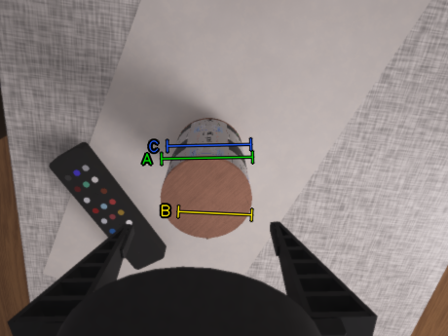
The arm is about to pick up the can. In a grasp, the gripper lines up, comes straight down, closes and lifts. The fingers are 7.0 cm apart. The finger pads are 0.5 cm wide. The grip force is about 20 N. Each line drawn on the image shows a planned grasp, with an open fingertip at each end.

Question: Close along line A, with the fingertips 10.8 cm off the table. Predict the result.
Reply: It slips out as the fingers close.
